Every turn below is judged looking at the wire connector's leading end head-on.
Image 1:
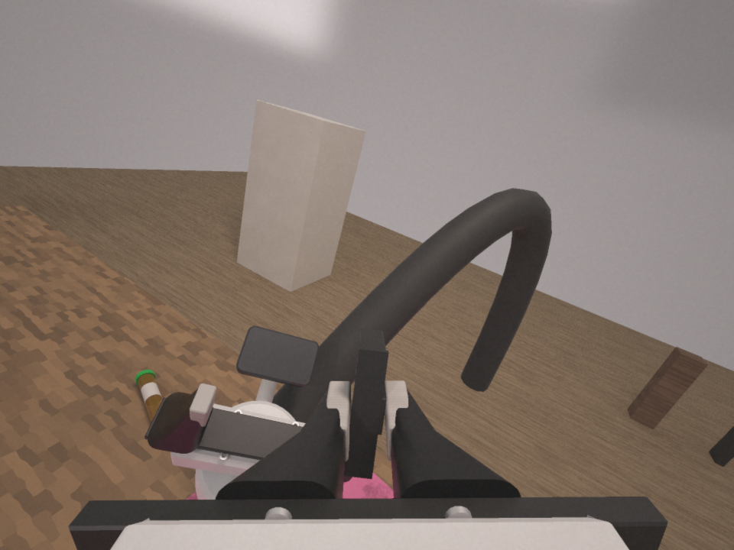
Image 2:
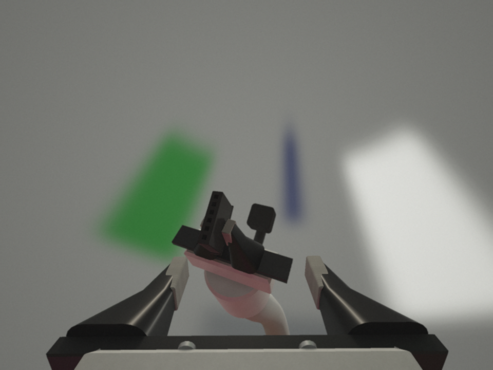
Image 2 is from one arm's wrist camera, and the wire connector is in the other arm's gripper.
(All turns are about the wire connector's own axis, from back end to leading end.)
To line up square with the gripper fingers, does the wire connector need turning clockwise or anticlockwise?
Clockwise

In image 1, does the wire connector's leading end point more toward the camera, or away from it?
Away
